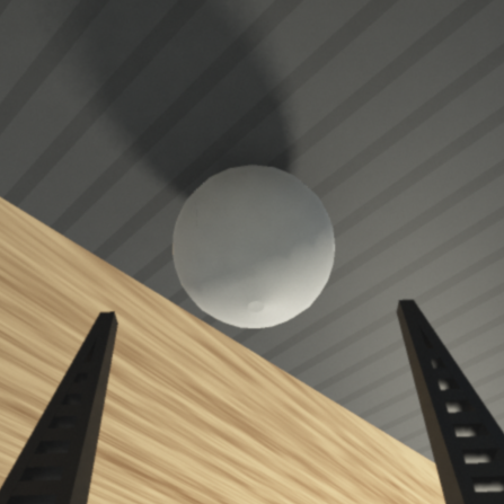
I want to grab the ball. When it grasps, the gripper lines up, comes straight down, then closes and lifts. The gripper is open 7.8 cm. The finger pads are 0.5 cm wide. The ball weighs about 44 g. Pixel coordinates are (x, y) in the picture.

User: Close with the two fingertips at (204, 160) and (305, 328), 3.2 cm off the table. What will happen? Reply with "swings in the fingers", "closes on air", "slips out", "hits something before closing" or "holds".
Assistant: holds
